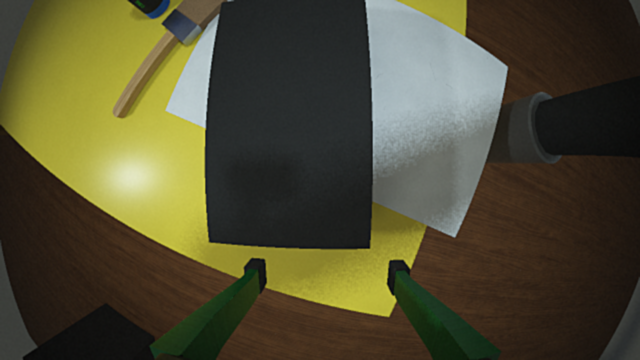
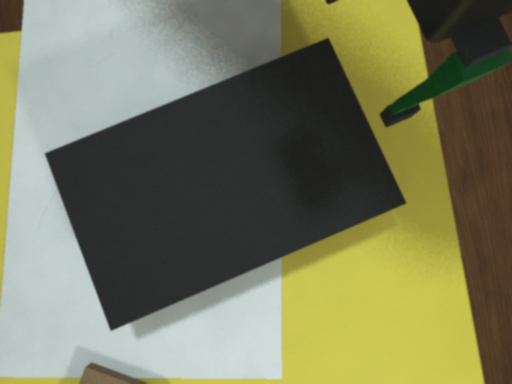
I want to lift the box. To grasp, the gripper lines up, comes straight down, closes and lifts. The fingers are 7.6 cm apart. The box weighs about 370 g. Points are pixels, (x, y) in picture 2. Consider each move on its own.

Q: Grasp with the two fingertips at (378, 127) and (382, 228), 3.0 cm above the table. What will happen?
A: It slips out as the fingers close.

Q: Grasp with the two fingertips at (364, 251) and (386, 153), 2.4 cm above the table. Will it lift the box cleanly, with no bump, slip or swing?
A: No
